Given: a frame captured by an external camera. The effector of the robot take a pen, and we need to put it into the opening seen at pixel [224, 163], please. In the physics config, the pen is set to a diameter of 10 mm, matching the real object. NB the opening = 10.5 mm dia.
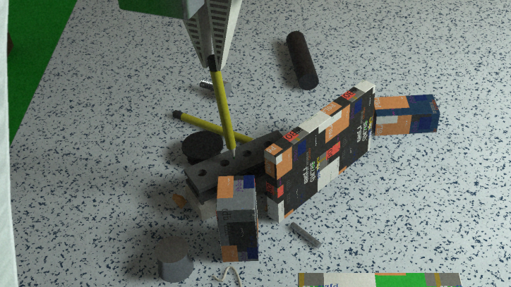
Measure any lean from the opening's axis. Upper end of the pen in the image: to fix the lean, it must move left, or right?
right
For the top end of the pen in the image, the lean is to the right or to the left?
left
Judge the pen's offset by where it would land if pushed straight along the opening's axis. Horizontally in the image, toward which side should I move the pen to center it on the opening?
The left.
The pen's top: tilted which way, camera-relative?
Toward the camera.
